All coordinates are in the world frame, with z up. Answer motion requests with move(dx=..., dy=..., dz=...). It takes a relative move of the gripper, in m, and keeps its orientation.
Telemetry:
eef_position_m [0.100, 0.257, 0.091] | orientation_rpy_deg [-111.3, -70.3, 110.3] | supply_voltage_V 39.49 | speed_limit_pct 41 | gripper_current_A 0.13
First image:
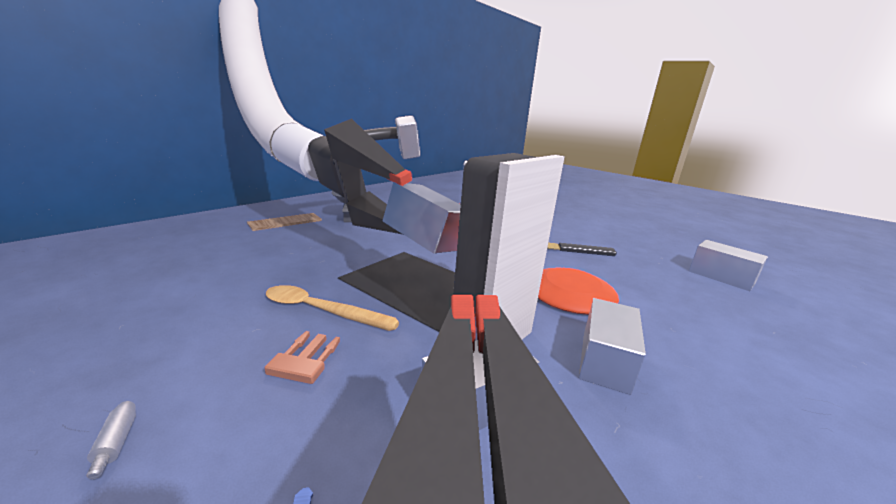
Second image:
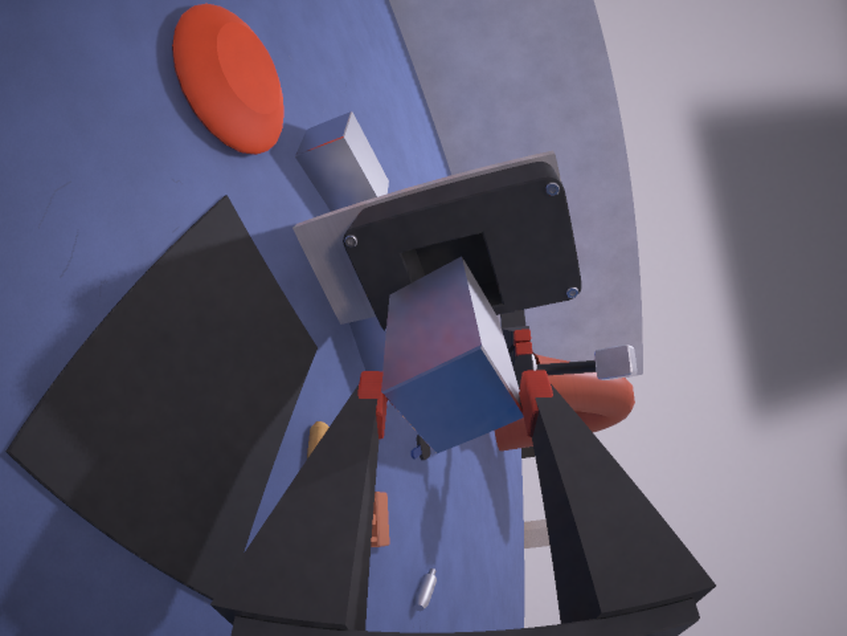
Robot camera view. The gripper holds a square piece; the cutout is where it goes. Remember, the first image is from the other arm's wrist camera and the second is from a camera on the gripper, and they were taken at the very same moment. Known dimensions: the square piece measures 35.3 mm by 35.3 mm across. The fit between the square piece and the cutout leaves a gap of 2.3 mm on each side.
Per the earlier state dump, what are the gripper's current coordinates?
[0.100, 0.257, 0.091]

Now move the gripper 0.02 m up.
move(dx=0.000, dy=0.000, dz=0.020)
